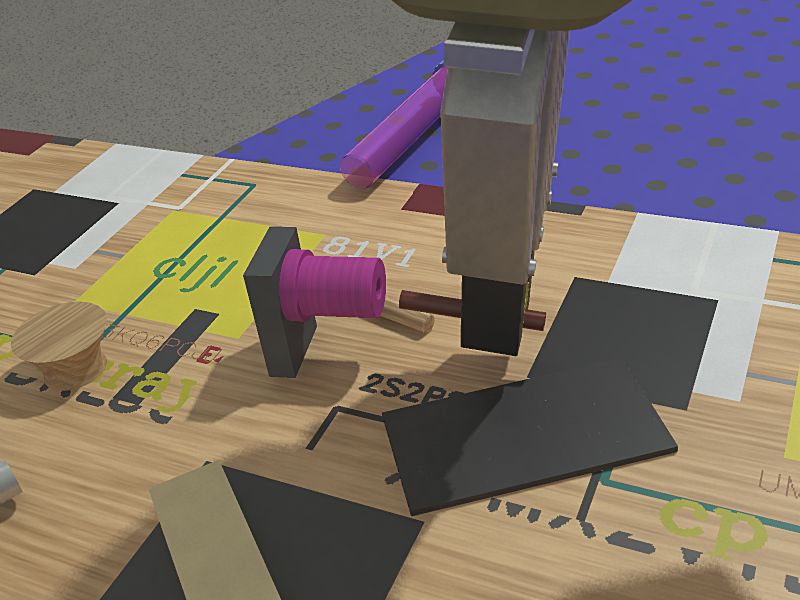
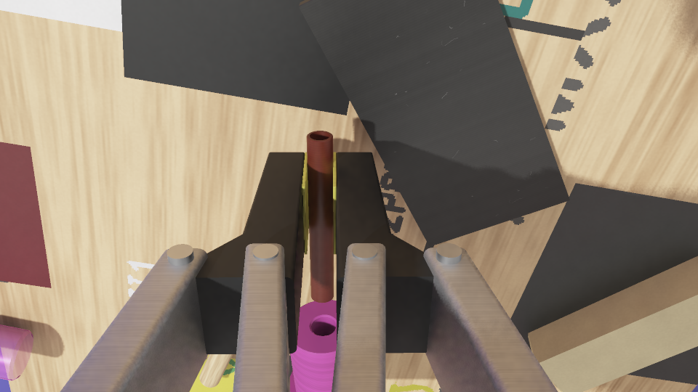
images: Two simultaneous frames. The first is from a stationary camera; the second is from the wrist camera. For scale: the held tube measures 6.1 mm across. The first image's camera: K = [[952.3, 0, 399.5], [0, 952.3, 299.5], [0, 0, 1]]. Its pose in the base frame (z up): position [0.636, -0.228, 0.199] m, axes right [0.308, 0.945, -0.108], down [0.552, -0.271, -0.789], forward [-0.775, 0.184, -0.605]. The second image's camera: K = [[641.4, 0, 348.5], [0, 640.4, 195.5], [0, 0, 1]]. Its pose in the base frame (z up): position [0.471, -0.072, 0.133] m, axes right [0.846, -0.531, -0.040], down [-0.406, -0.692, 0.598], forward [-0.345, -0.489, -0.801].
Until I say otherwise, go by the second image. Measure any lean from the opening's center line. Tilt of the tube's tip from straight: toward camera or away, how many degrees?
Toward, 6°
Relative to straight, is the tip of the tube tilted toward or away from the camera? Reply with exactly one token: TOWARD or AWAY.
TOWARD
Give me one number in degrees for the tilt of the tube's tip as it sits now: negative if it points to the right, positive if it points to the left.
+4°
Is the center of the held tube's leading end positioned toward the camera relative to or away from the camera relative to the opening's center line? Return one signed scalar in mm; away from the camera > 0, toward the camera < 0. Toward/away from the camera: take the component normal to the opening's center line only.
4
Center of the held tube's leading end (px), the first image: (401, 299)
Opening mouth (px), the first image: (379, 288)
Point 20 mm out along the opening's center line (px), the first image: (439, 290)
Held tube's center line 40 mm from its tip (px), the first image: (523, 318)
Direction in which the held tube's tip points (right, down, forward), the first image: [-0.97, -0.15, 0.19]
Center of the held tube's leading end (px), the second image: (322, 295)
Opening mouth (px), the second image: (323, 325)
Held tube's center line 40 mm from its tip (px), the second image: (320, 162)
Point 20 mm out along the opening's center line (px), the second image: (318, 270)
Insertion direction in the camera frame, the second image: [0.04, 0.80, 0.60]
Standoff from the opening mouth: 7 mm
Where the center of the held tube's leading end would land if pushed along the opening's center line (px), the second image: (324, 313)
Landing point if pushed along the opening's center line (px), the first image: (380, 298)
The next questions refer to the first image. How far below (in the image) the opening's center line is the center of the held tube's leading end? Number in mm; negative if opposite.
3
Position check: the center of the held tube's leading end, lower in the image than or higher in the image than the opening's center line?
Lower
